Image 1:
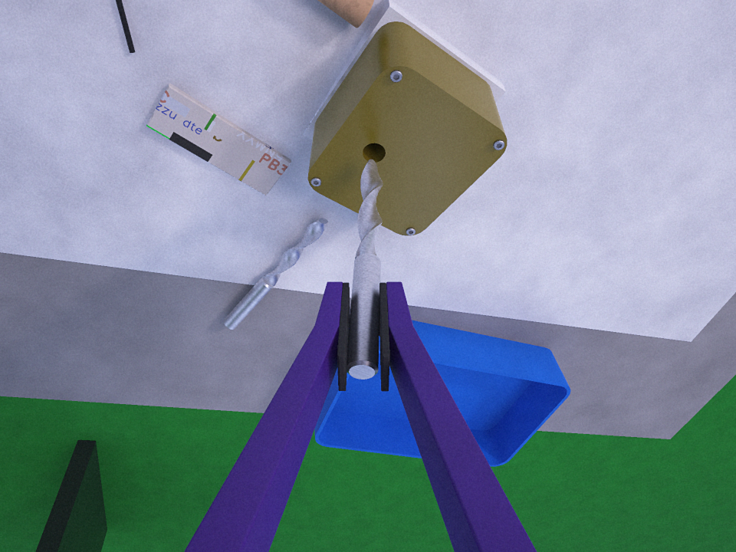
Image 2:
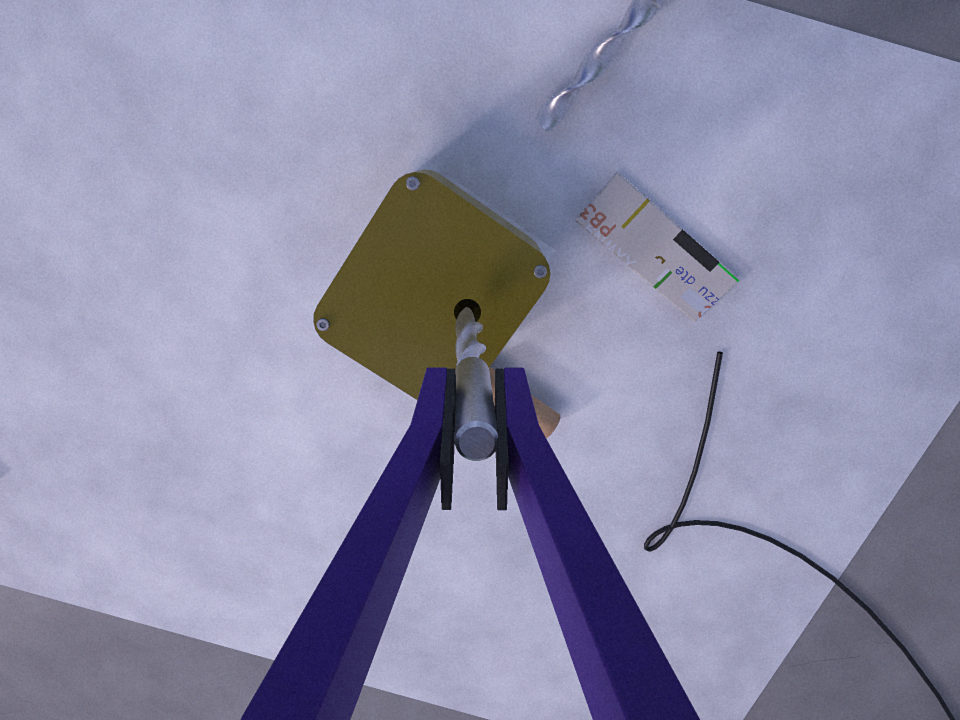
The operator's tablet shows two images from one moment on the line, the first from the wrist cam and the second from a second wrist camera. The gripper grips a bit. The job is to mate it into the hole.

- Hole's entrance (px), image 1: (374, 153)
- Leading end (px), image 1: (372, 168)
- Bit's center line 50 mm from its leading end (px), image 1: (368, 252)
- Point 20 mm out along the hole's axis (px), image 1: (374, 182)
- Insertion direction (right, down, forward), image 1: [0.01, -0.74, 0.67]
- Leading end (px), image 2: (468, 319)
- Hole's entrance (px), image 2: (467, 312)
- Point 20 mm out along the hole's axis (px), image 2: (466, 325)
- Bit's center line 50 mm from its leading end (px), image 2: (471, 366)
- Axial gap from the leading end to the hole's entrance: 11.2 mm
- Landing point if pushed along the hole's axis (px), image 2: (469, 312)
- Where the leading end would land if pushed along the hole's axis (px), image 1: (372, 152)

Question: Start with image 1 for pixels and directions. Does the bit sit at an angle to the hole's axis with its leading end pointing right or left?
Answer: Right

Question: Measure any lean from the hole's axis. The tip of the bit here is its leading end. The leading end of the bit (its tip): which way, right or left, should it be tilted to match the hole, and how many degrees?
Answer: Left, 2°

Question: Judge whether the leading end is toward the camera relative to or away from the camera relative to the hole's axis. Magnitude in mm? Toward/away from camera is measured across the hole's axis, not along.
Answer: Toward, 0.2 mm

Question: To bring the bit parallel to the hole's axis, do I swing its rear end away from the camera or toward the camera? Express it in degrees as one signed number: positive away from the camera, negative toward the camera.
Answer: 1

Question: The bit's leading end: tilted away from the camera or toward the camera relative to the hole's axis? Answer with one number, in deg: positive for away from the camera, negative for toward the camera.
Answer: 1

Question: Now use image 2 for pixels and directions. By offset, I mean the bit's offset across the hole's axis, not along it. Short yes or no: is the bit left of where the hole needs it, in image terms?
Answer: No
